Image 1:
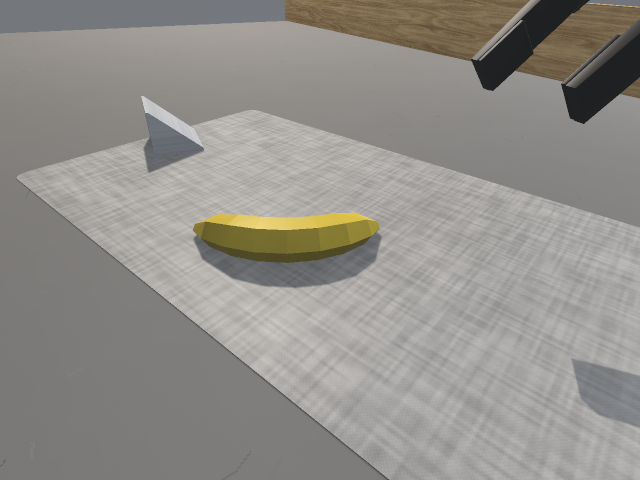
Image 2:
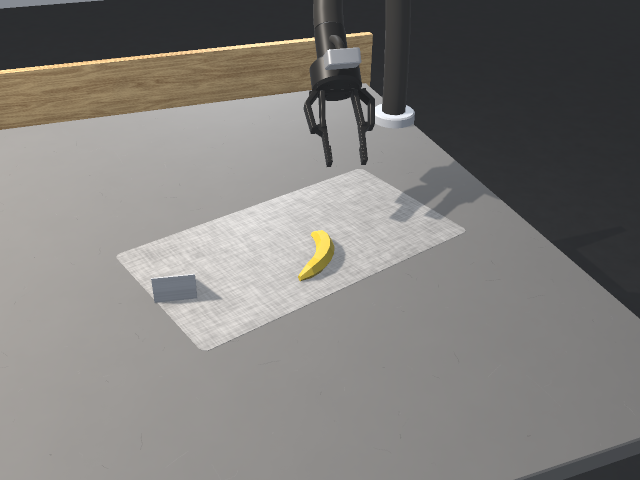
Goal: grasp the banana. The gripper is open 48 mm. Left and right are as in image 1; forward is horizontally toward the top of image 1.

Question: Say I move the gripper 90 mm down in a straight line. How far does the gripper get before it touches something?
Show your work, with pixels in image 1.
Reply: Path of the gripper's tip: (522, 88) to (475, 245)
Height above the table: 108 mm to 17 mm
Nothing is in the way.
Answer: All the way
